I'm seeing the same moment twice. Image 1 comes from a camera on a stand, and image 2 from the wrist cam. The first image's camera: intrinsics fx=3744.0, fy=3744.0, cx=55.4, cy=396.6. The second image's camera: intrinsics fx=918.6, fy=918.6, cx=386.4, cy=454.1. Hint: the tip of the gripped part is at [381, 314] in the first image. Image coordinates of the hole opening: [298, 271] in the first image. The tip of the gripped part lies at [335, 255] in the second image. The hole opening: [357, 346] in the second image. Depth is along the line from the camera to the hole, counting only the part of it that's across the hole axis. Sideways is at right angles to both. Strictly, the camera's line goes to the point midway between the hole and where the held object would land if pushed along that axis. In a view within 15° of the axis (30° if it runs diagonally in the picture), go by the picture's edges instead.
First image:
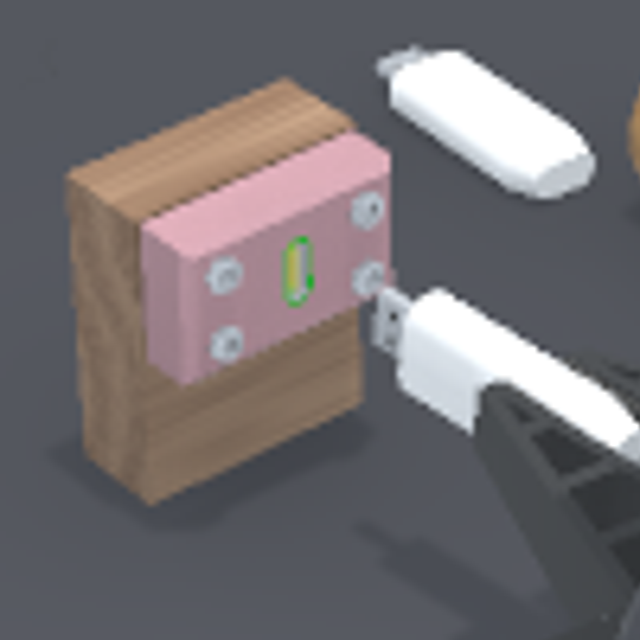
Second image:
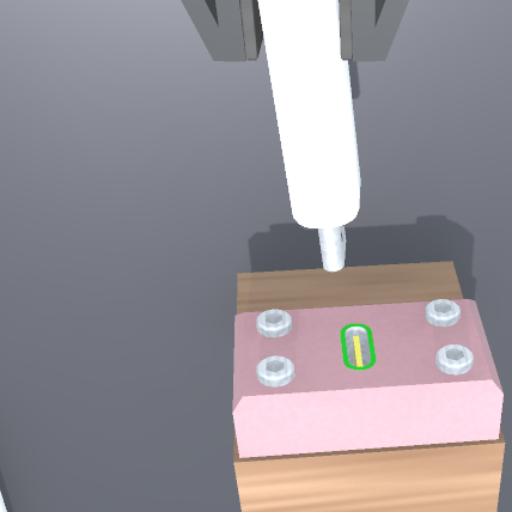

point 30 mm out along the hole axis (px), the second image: [351, 122]
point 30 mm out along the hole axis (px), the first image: [454, 377]
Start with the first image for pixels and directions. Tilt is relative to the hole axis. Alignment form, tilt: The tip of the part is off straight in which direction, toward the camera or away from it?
The tip is off straight by 5° toward the camera.
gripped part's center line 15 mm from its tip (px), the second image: [319, 133]
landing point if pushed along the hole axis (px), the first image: [313, 268]
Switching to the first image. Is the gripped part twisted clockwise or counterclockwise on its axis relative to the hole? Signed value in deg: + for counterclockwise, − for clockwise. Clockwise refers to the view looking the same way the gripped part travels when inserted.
-6
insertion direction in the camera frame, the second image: [0.00, 0.72, 0.69]
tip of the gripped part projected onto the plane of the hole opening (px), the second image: [339, 344]
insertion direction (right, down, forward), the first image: [-0.58, -0.44, 0.68]
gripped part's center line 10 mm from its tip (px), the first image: [438, 350]
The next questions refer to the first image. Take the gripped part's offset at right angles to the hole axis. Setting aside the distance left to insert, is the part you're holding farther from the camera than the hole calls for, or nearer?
Farther
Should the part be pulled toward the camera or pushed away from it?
pulled
